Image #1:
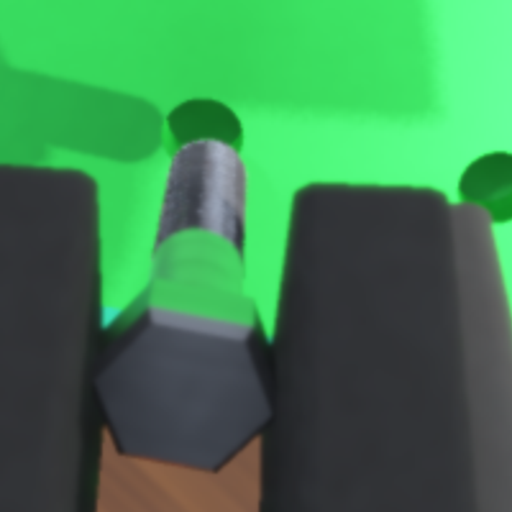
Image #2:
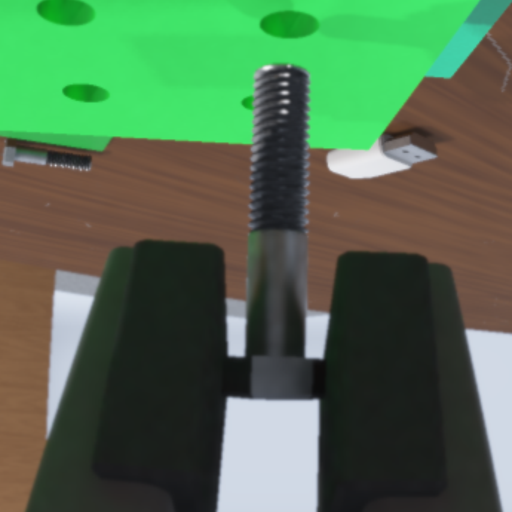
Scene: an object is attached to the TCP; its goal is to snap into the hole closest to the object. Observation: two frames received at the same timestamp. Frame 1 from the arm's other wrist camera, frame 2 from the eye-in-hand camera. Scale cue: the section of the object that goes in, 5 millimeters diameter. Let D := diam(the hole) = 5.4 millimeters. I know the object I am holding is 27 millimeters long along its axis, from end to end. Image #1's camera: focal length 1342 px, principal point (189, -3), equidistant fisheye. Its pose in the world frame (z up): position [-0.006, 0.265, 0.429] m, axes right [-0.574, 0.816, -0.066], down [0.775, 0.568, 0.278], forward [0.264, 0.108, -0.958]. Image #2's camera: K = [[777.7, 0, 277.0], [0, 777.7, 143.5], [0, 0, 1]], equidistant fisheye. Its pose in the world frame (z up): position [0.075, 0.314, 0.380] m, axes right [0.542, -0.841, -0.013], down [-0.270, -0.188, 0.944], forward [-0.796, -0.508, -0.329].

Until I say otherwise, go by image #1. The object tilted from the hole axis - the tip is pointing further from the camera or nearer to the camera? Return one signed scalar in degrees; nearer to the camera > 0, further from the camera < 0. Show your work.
If it were straight, the object would be seen about 24° from end-on
It's seen about 21° from end-on
Its back end leans 24 - 21 = 3° nearer to the camera, so its tip points further from the camera
=> -3

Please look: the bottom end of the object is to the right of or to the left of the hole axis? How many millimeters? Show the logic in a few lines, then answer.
Tip at (207, 175), hole at (202, 136)
Gap along the axis ≈ 4.9 mm
Pushed straight in, it lands at (211, 144)
Its miss has a component of 9.6 px to the right
Scale that way ≈ 15.31 px/mm
Offset = 9.6 / 15.31 = 0.6 mm
=> Right, 0.6 mm

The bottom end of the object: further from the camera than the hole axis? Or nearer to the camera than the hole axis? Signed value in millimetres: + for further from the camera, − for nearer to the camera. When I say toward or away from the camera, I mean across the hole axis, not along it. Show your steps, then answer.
Image #1: tip at (207, 175), hole at (202, 136)
Image #2: tip at (282, 72), hole at (289, 25)
Let g be the gap along the axis, d the offset away from image #1's camera, and s the offset to the right in image #1
s ≈ 0.6 mm
In image #1 it looks 2.3 mm out along the axis: 0.38 g + 0.93 d - 0.01 s = 2.3
In image #2 it looks 4.1 mm out along the axis: 0.88 g - 0.47 d - 0.04 s = 4.1
Solving: g = 4.9 mm, d = 0.5 mm
=> 0.5

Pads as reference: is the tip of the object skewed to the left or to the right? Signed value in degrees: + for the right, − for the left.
2

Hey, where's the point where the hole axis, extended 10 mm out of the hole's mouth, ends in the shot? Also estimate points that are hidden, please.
(193, 200)

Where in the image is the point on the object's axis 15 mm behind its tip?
(196, 279)

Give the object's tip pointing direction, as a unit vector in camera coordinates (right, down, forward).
[0.05, -0.23, 0.97]

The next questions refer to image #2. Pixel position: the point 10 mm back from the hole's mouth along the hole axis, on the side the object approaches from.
(288, 130)

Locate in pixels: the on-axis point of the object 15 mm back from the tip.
(277, 247)

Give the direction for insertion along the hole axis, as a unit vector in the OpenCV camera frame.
[0.01, -0.94, 0.33]

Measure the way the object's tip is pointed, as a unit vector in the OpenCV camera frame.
[0.03, -0.96, 0.28]

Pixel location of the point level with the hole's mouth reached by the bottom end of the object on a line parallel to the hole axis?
(282, 22)

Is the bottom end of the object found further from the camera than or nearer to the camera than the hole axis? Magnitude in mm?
Nearer, 0.5 mm

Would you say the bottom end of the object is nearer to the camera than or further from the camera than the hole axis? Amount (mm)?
Nearer, 0.5 mm
